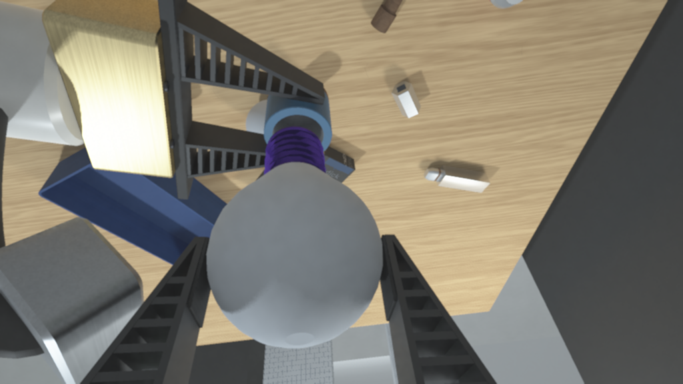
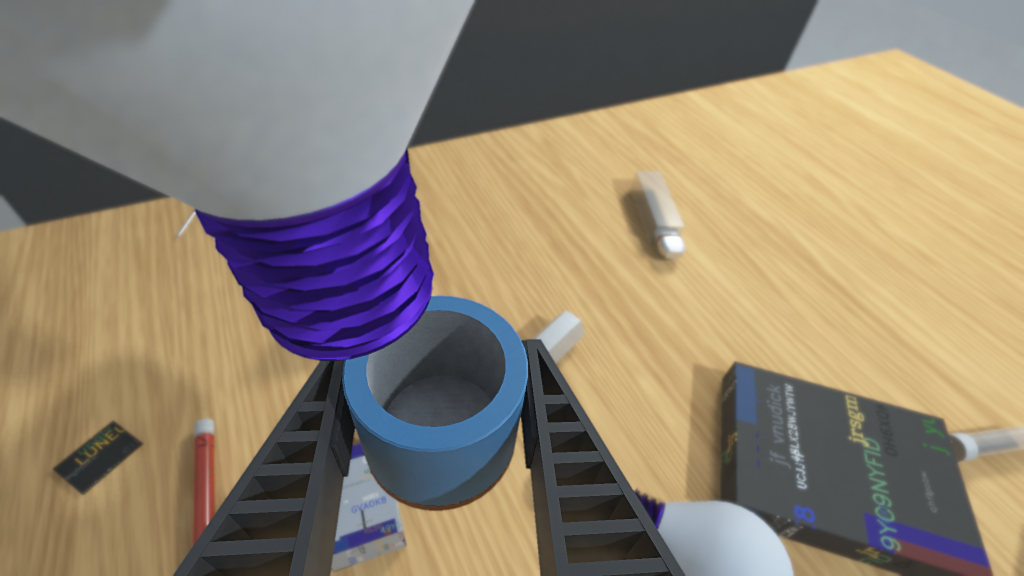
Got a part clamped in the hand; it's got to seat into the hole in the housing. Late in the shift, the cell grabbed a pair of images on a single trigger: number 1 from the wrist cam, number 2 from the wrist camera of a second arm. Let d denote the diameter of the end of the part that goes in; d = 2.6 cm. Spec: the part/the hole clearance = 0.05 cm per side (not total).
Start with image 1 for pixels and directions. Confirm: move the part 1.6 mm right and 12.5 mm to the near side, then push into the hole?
Not yet. That move goes the wrong way. Swing the part's back end 5° to the far side, pivoting on its leading end. Move the part 1.6 mm right and 12.5 mm to the far side. Then guide it straight in.
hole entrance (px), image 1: (298, 135)
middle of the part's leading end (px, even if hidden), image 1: (294, 148)
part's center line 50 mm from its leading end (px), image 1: (297, 234)
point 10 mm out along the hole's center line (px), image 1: (298, 148)
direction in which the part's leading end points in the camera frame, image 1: [-0.11, -0.69, 0.72]
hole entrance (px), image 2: (437, 363)
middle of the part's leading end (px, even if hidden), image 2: (351, 295)
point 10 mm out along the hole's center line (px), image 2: (435, 332)
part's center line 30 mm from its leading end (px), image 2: (281, 114)
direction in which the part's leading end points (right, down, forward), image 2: [0.02, 0.67, 0.74]
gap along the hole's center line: 24.6 mm
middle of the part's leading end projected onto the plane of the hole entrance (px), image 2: (372, 381)
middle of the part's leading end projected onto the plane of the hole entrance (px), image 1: (295, 116)
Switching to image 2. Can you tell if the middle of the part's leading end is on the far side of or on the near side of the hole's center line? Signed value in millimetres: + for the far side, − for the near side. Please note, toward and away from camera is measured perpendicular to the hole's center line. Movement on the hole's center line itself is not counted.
-1.5
